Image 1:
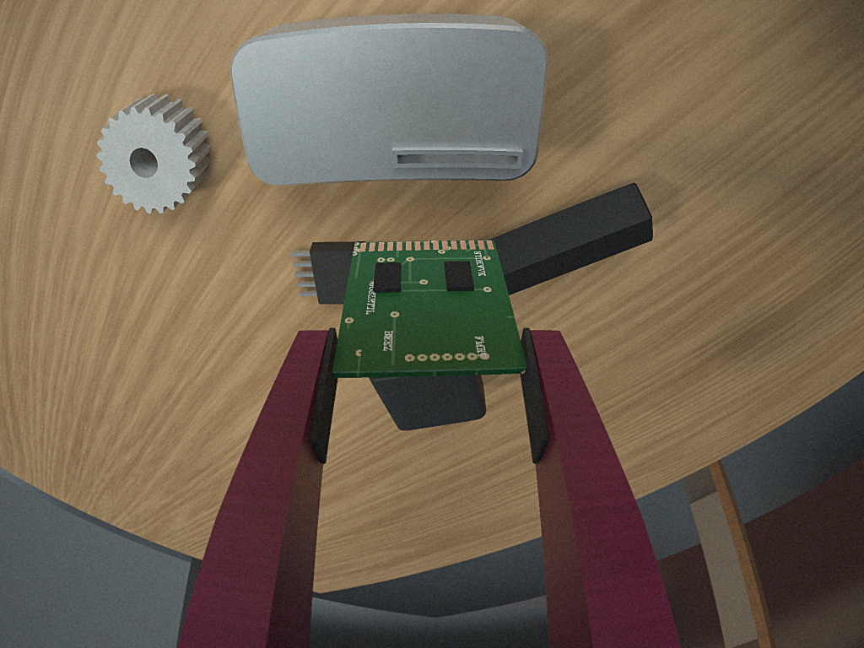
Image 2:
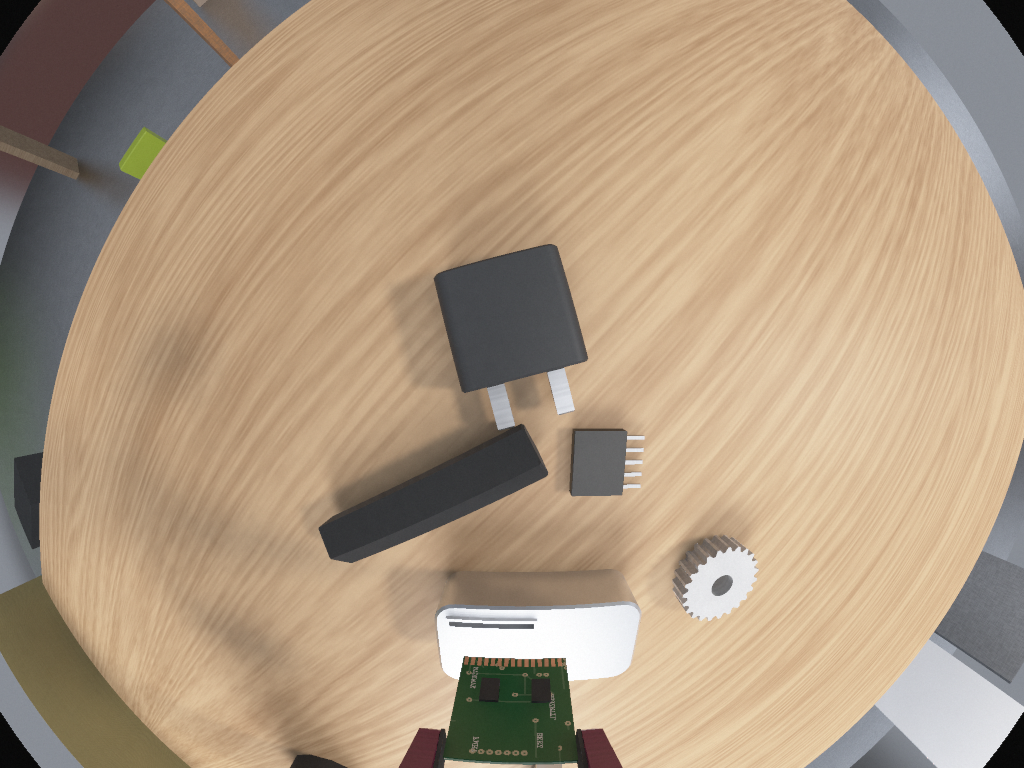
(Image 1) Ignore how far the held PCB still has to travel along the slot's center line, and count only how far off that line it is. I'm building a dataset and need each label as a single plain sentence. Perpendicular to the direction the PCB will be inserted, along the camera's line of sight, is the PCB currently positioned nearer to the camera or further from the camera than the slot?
It is positioned further from the camera.
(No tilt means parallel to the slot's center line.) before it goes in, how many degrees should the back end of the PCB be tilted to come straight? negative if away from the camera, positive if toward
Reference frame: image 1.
-2.2°
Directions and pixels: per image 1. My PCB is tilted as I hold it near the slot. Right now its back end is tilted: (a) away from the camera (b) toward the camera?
b
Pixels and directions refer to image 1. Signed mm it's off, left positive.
10 mm
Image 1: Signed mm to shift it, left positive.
-10 mm
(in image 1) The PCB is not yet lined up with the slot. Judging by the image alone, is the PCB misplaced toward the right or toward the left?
Toward the left
